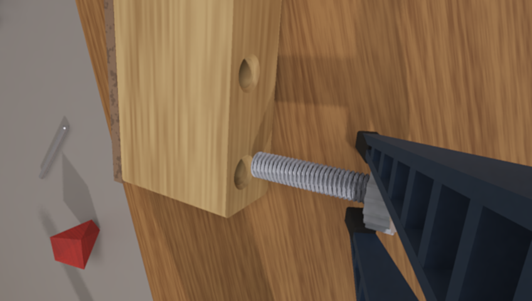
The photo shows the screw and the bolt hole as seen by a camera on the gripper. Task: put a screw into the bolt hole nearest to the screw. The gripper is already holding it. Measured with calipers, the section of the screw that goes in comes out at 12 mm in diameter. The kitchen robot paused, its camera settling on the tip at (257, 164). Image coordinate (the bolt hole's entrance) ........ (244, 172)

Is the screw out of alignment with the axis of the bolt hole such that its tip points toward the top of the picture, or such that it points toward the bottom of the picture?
down
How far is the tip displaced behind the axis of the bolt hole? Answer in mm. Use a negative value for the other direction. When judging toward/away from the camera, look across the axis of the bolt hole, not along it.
5.3
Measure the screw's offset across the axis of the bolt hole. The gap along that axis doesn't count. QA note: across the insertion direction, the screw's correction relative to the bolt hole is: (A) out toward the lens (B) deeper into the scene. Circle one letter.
A
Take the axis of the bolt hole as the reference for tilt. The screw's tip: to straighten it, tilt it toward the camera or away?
Toward, by 2°.
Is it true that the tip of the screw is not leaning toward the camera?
Yes
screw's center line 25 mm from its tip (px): (308, 175)
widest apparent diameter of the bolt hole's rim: 28 px
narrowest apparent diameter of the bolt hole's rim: 14 px
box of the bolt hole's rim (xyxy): [236, 158, 251, 186]
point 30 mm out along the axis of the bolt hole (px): (307, 190)
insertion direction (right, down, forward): [-0.86, -0.21, 0.46]
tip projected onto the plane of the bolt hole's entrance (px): (253, 163)
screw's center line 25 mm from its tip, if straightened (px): (308, 178)
